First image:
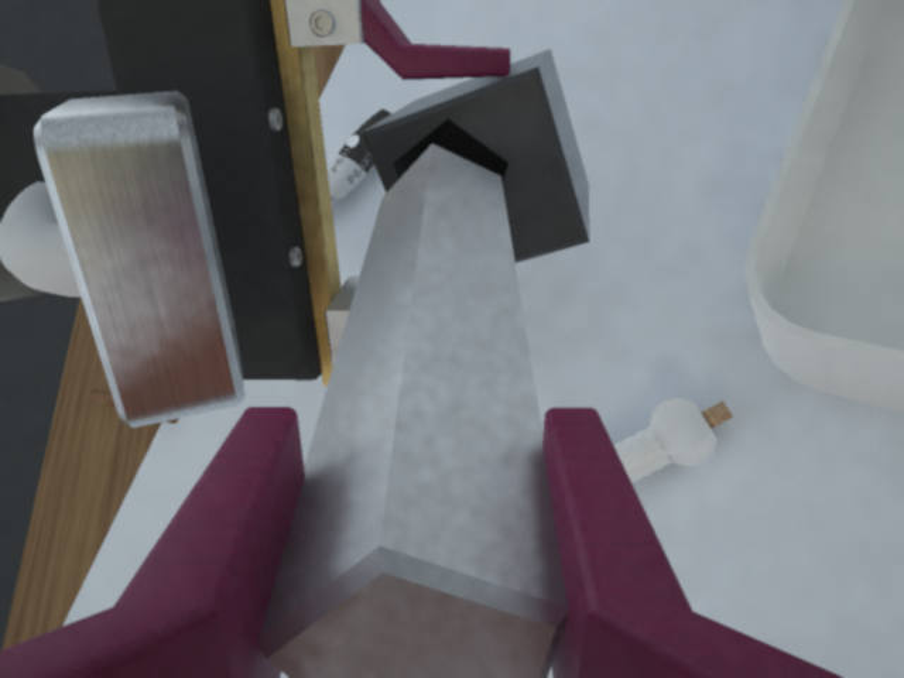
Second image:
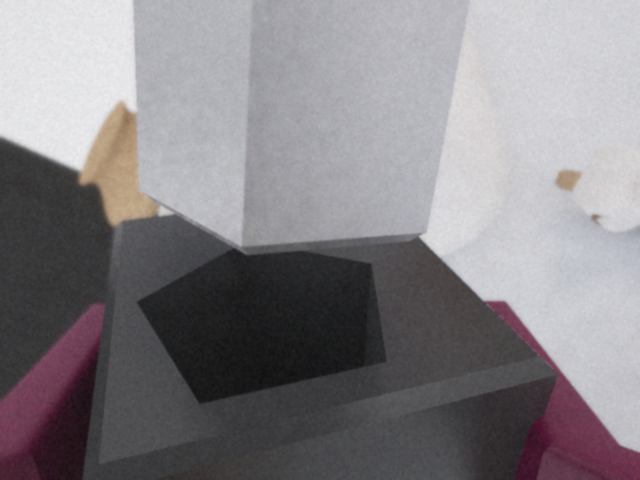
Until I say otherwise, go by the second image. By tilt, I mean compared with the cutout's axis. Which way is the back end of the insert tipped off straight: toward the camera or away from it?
The back end is tipped away from the camera.
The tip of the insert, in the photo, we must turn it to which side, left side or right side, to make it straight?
right
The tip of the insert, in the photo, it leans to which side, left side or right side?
left
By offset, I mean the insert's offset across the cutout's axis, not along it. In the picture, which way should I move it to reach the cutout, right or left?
left
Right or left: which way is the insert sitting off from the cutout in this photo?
right
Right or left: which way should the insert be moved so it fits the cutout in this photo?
left
